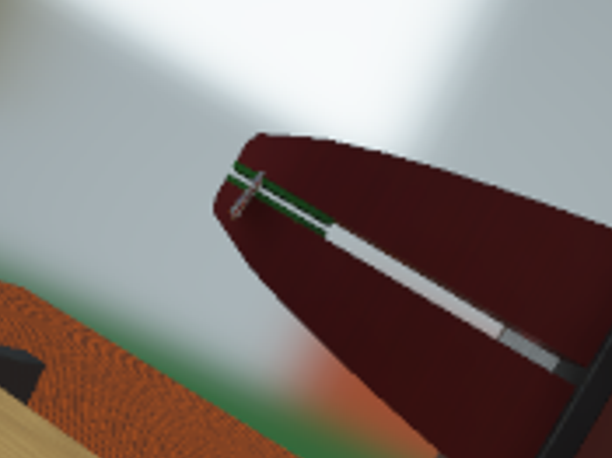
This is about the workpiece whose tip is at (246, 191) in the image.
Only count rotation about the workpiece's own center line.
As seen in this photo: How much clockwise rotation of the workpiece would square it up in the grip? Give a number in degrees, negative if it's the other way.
-7
